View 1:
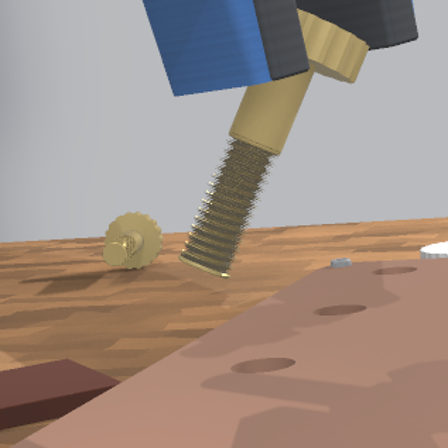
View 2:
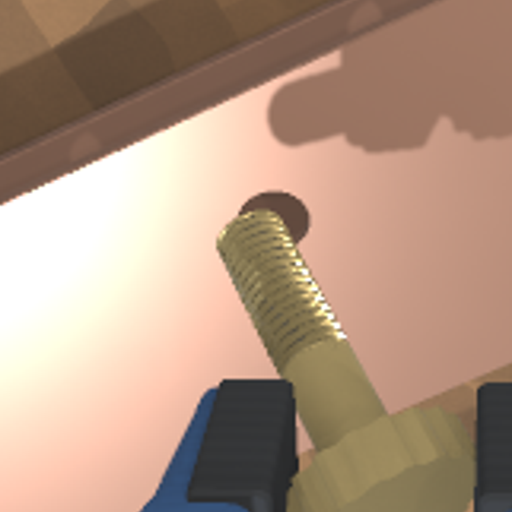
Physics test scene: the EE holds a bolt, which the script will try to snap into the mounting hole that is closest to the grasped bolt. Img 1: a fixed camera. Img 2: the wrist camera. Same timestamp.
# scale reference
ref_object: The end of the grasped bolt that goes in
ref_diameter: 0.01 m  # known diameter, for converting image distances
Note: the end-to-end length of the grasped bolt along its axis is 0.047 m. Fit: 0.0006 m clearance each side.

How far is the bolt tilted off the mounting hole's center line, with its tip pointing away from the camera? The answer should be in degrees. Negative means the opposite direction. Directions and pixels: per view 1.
-3

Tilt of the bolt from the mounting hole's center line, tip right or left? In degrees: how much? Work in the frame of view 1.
left, 28 degrees

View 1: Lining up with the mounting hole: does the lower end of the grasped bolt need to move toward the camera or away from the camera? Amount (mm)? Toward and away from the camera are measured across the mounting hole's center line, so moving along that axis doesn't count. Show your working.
View 1: tip at x=203, y=268, mounting hole at x=262, y=365
View 2: tip at x=248, y=233, mounting hole at x=273, y=221
Let g be the gap along the axis, d the offset away from view 1's camera, and s the offset to the right in view 1
s ≈ -8.5 mm
In view 1 it looks 17.7 mm out along the axis: 0.98 g + 0.21 d = 17.7
In view 2 it looks 1.7 mm out along the axis: 0.55 g - 0.64 d + 0.54 s = 1.7
Solving: g = 17.0 mm, d = 4.8 mm
Final answer: toward, 4.8 mm

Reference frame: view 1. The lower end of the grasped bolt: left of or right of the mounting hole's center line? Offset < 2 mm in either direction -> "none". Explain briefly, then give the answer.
Tip at x=203, y=268, mounting hole at x=262, y=365
Gap along the axis ≈ 17.1 mm
Pushed straight in, it lands at x=213, y=364
Its miss has a component of 49.5 px left
Scale that way ≈ 5.8 px/mm
Offset = 49.5 / 5.8 = 8.5 mm
Final answer: left

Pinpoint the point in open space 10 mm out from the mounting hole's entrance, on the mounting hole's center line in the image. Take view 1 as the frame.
x=257, y=308

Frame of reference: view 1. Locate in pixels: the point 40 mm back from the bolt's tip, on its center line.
x=290, y=55

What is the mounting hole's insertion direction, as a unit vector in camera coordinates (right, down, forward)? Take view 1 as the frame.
[0.08, 0.99, 0.14]

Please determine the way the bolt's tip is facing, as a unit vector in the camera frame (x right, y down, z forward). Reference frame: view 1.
[-0.38, 0.92, 0.01]

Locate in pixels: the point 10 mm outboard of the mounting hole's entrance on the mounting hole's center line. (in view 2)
x=273, y=258

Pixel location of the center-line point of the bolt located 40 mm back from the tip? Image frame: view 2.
x=372, y=471

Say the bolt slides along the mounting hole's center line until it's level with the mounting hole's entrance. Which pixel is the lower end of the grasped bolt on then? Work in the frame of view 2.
x=251, y=170

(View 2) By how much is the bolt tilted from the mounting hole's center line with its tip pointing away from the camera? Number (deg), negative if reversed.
-16

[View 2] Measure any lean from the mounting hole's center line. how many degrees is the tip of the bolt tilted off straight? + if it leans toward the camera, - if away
+16°
